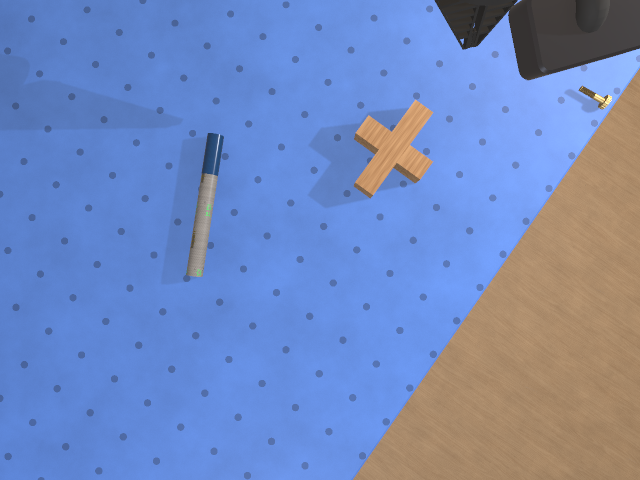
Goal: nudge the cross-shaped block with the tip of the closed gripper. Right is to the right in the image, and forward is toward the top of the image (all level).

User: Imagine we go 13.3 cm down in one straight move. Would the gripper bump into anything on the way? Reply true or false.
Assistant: true
